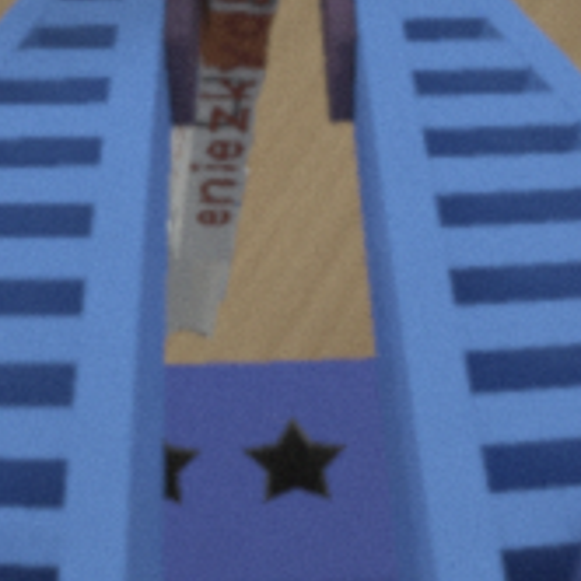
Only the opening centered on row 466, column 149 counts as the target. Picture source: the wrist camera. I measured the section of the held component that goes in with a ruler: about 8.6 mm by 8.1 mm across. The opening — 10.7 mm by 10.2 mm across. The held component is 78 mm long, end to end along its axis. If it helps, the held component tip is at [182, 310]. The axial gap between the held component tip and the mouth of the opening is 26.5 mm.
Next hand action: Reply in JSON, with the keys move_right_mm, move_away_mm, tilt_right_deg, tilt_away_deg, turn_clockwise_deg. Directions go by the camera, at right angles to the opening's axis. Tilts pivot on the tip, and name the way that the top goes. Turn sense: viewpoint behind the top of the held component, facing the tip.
{"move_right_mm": -6.1, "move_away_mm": -1.4, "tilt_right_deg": -9, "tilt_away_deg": 2, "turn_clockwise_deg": 5}
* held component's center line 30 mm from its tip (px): [215, 86]
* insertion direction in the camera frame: [-0.05, 0.77, 0.64]
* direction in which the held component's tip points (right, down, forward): [-0.21, 0.76, 0.62]
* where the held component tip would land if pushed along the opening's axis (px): [200, 448]
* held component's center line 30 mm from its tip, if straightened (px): [157, 81]
